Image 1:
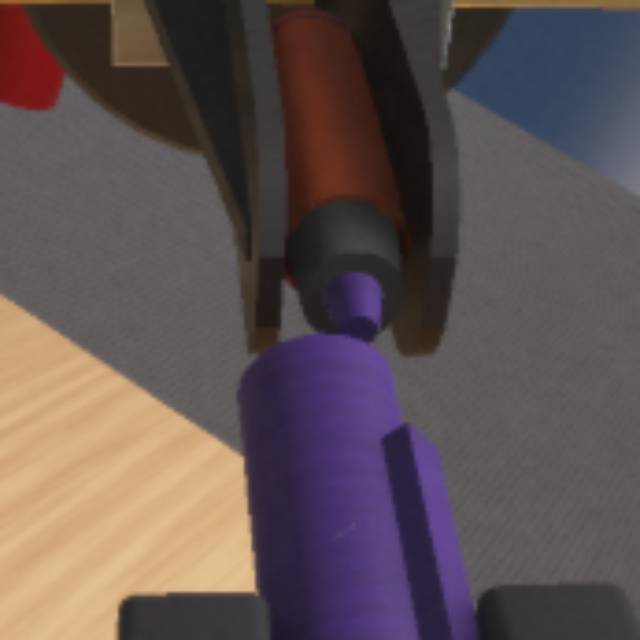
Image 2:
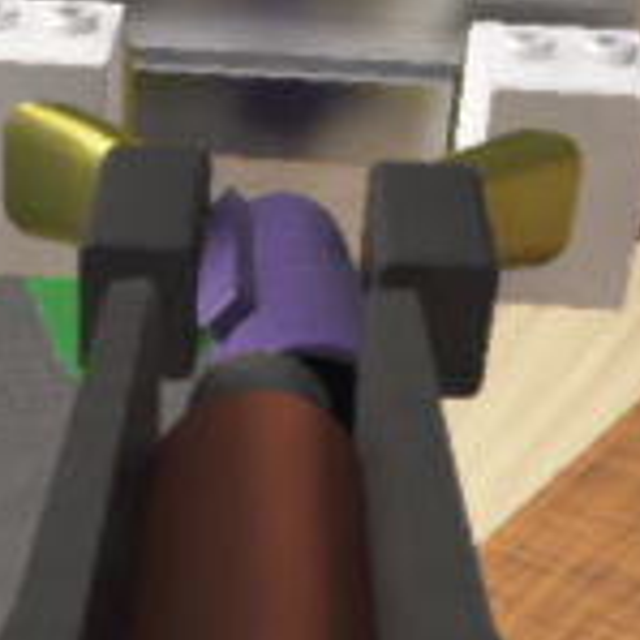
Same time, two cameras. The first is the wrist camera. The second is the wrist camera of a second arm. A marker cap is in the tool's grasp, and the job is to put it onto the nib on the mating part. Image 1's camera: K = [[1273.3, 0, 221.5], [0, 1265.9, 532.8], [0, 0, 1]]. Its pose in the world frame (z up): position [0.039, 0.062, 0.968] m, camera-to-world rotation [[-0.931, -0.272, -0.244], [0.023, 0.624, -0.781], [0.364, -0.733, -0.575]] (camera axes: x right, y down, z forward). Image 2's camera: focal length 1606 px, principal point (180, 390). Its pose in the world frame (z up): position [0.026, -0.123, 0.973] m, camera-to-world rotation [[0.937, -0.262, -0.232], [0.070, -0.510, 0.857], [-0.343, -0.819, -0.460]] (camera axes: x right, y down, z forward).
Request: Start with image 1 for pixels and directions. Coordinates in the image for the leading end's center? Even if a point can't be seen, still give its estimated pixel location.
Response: (314, 389)
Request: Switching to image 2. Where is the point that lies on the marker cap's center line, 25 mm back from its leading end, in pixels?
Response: (293, 335)
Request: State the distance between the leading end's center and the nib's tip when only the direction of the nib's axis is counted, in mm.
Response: 1.4
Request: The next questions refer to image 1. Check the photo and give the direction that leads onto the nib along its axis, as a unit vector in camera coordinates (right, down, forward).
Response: [-0.03, -0.67, 0.74]
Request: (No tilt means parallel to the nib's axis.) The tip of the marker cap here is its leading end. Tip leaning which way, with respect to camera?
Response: Toward the camera.
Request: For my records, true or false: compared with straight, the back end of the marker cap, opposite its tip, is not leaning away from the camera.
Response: False
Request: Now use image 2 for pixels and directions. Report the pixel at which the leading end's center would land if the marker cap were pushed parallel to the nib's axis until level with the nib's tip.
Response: (310, 444)
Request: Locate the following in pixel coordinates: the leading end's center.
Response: (309, 434)
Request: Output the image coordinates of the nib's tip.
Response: (259, 378)
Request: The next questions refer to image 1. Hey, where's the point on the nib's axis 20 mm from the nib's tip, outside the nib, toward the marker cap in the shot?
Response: (391, 485)
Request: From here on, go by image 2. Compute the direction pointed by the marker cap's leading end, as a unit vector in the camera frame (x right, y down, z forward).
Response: [-0.02, 0.30, -0.95]
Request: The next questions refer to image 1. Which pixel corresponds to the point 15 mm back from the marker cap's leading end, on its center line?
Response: (335, 525)
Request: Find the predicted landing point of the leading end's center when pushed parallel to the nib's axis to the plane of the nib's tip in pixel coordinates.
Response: (313, 379)
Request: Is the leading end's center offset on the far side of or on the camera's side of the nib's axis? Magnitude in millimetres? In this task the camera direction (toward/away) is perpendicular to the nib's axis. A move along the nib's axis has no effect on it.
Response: 4.0 mm to the far side
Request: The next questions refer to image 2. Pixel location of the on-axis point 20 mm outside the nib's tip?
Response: (263, 262)
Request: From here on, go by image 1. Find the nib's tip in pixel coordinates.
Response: (359, 331)
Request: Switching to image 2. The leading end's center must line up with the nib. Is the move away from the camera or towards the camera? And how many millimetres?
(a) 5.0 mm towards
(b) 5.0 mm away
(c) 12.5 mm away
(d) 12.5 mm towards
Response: a
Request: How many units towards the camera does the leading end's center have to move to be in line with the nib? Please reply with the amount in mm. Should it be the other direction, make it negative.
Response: 5.0
